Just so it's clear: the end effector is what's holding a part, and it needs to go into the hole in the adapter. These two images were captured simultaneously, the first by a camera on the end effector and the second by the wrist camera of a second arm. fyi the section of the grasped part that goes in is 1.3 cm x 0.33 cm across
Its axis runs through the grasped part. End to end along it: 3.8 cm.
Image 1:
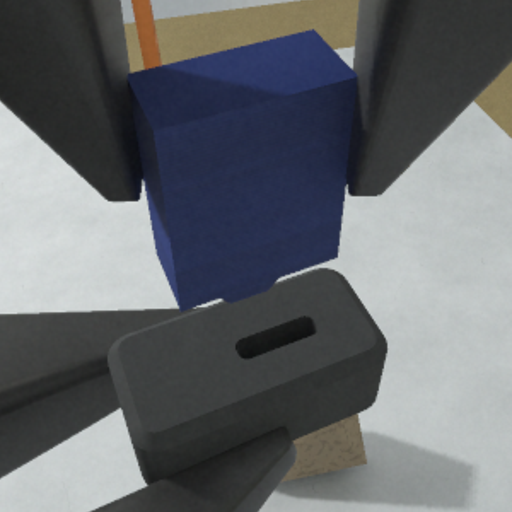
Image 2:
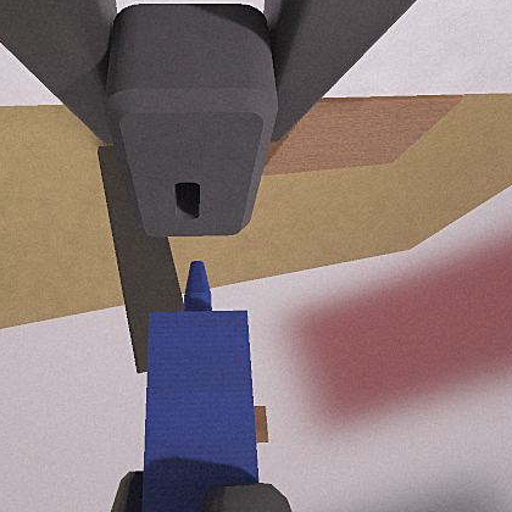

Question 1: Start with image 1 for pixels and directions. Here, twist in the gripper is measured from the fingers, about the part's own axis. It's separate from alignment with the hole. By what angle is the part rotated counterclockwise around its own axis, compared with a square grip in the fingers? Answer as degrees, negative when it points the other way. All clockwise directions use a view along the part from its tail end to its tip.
21
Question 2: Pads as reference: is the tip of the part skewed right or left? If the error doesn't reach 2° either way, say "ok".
ok
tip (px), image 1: (247,292)
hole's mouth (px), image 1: (276,337)
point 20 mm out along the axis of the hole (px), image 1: (278,255)
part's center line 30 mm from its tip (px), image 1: (242,131)
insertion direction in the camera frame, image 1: [0.02, 0.72, 0.69]
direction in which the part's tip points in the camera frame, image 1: [0.02, 0.72, 0.69]
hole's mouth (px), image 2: (187,202)
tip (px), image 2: (197,268)
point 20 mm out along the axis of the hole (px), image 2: (187,336)
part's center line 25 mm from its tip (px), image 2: (200,493)
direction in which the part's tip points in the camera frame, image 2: [-0.03, -0.85, 0.53]
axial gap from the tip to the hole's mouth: 12.1 mm
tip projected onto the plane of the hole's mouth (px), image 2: (196,190)
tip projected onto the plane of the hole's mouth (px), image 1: (249,339)
